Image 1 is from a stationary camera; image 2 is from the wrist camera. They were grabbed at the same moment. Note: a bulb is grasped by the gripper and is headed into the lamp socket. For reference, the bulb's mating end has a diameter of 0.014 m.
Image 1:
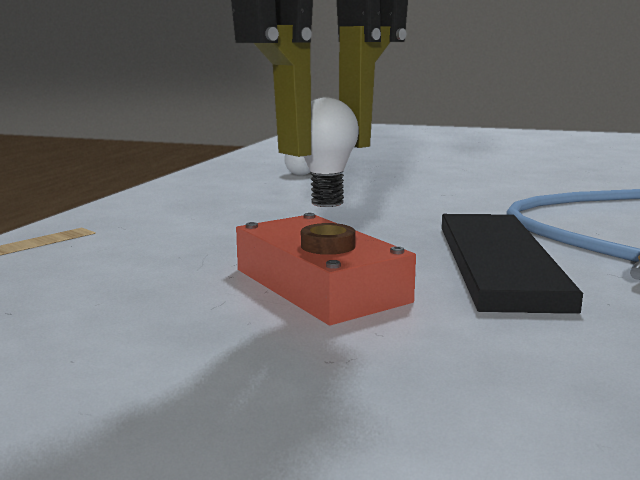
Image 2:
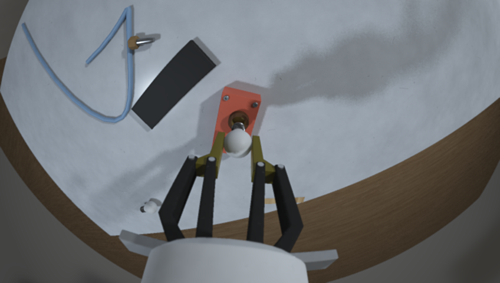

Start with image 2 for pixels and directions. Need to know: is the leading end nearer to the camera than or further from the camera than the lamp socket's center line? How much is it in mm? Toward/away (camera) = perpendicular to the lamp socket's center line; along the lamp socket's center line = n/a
0.4 mm nearer
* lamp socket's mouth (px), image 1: (328, 230)
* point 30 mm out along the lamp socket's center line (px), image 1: (328, 159)
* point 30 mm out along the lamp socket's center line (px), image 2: (236, 137)

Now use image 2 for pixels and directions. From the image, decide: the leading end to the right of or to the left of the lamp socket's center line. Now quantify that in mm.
0.6 mm right
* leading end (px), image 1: (327, 203)
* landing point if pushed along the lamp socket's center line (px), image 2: (239, 122)
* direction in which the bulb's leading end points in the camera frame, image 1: [0.02, 0.95, 0.32]
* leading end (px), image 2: (238, 127)
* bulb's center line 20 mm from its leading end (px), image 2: (238, 138)
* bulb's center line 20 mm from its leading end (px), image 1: (326, 155)
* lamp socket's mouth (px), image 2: (238, 122)
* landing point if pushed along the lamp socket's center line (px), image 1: (327, 230)

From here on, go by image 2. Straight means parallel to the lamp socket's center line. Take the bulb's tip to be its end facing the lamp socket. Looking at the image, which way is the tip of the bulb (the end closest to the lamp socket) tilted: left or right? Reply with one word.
left
